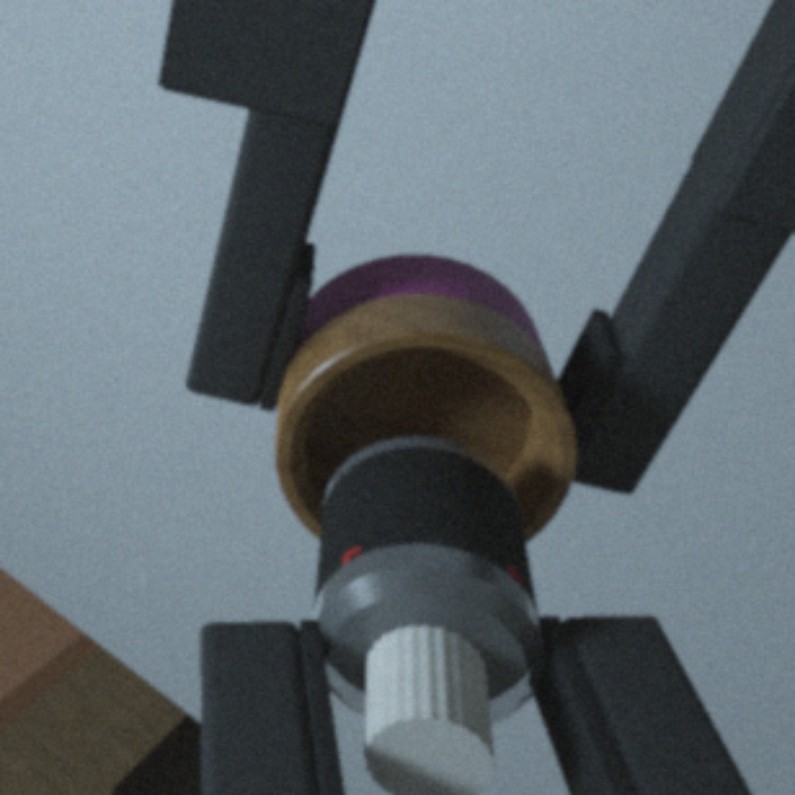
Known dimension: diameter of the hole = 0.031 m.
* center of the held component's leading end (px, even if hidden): (419, 506)
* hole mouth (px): (422, 462)
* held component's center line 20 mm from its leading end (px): (423, 616)
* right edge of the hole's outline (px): (545, 450)
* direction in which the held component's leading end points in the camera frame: [0.19, -0.43, 0.88]
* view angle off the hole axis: 36.1 degrees
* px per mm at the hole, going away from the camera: 6.3

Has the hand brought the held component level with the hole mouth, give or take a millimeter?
yes
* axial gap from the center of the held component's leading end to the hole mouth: 0.8 mm
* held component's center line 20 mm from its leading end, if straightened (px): (434, 616)
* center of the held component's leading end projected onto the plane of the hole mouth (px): (419, 503)

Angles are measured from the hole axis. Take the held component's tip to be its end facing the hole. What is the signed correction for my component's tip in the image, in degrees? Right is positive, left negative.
-3.4°

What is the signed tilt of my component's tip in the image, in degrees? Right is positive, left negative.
3.4°

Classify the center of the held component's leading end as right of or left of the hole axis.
left

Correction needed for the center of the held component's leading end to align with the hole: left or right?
right

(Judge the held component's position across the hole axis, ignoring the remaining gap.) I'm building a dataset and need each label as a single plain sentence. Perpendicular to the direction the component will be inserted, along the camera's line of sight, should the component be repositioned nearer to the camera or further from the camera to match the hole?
It should be repositioned nearer to the camera.

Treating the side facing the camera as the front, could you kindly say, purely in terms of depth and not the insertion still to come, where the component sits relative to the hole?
Behind it
